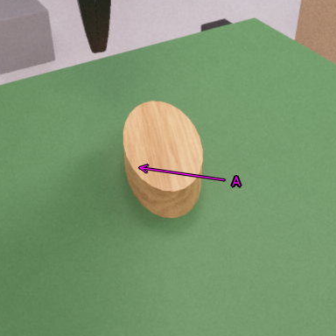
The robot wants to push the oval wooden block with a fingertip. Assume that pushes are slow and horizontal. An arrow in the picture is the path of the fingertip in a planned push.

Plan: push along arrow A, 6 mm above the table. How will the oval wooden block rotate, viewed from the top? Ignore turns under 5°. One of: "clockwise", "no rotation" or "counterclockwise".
clockwise
